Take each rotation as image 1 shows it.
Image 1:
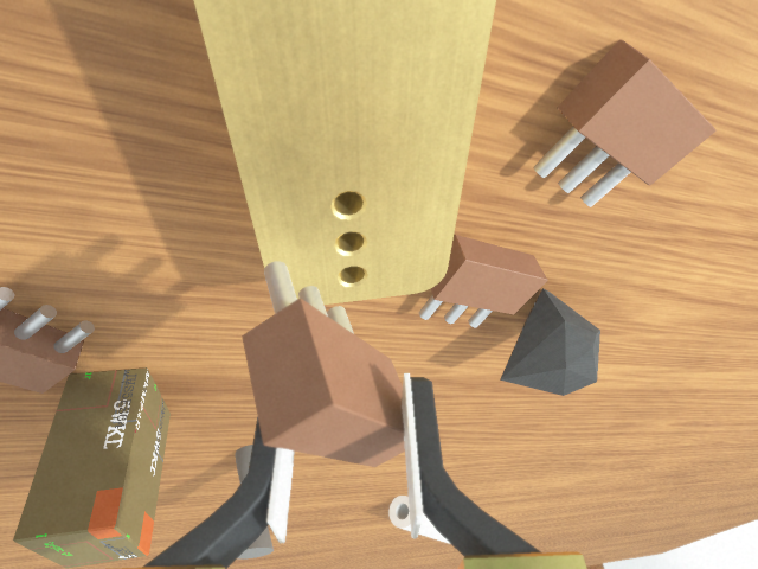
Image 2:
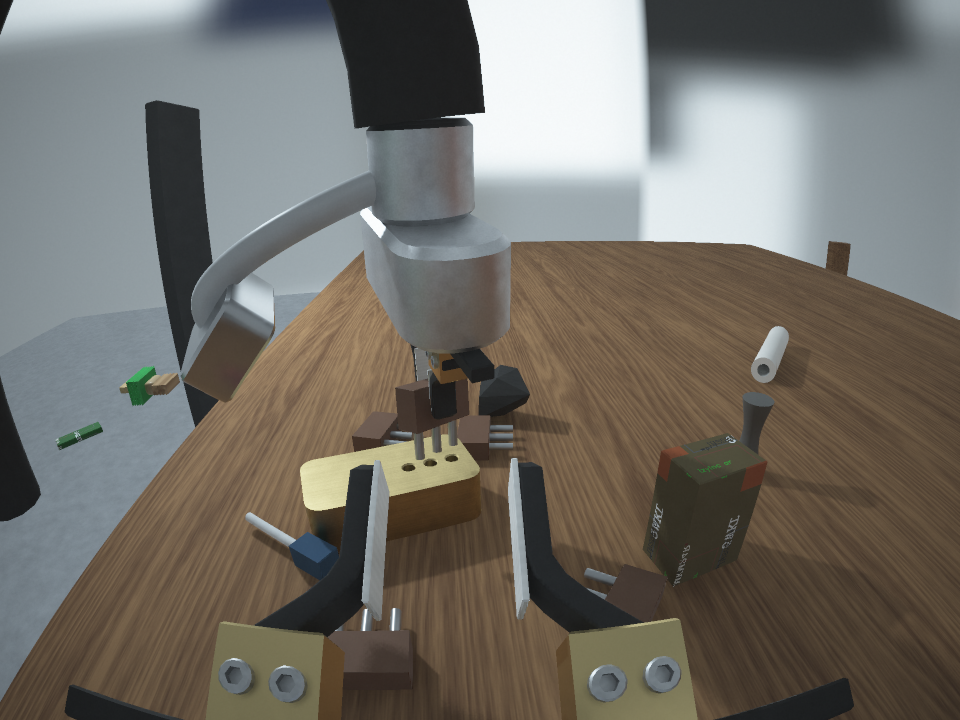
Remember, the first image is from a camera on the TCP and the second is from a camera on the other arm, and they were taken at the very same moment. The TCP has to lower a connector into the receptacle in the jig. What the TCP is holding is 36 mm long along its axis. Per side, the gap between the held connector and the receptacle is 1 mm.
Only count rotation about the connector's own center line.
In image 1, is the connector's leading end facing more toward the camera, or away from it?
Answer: Away
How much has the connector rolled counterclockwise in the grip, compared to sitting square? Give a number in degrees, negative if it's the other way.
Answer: 29
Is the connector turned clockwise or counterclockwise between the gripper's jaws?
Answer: Counterclockwise
